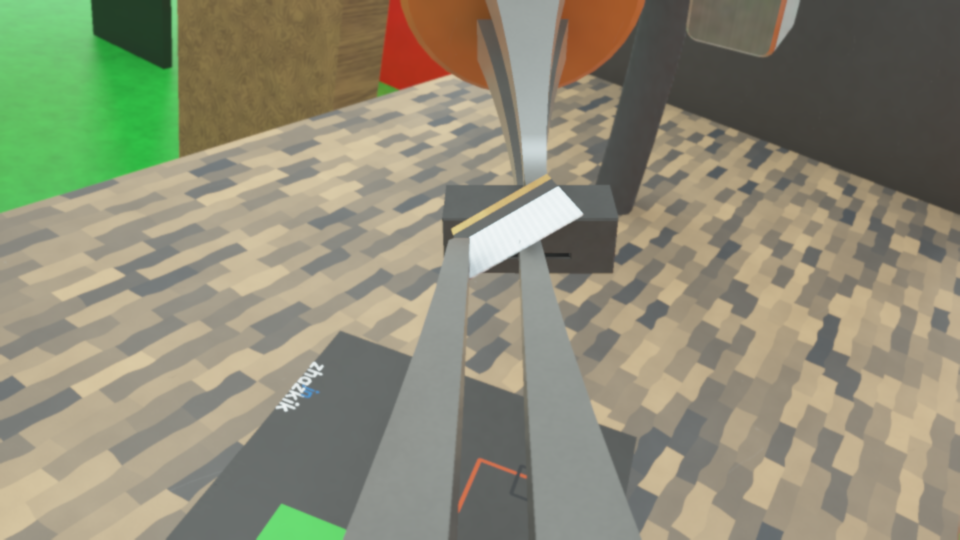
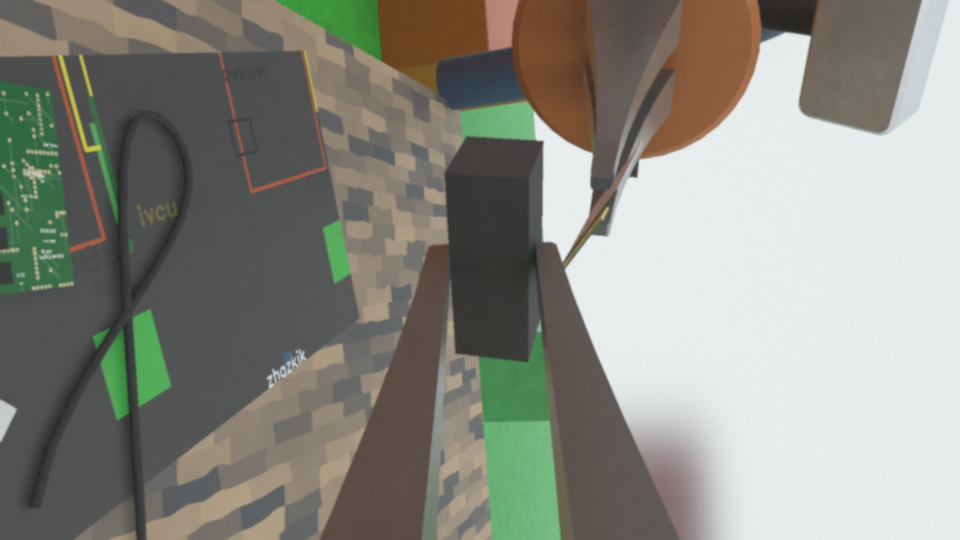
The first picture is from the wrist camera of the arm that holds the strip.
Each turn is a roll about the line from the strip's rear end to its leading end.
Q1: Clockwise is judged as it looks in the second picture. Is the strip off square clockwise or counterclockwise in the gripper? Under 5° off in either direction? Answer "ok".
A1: clockwise
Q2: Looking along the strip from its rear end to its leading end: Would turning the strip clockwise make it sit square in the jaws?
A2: yes
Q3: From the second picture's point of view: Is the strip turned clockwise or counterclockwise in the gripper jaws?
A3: clockwise
